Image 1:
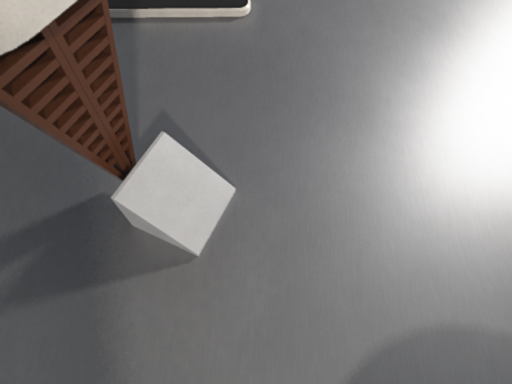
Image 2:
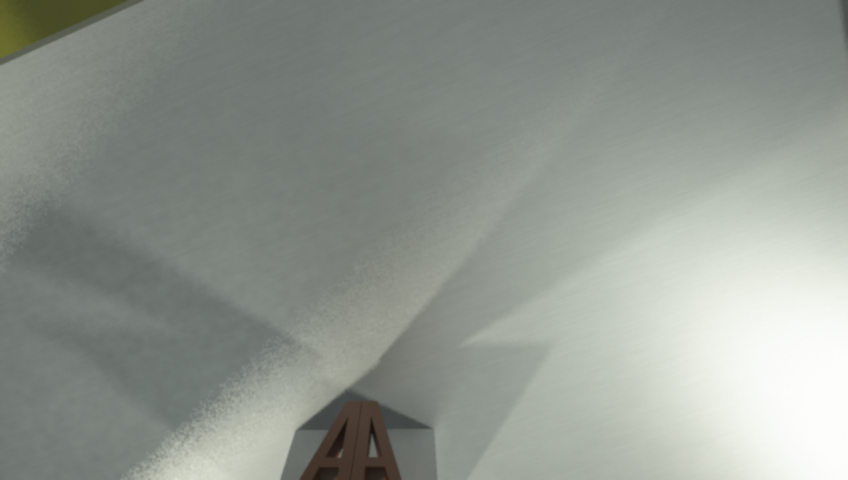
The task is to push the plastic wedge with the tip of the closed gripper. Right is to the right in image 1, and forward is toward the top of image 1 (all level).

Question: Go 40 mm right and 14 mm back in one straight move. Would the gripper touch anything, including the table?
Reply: Yes.
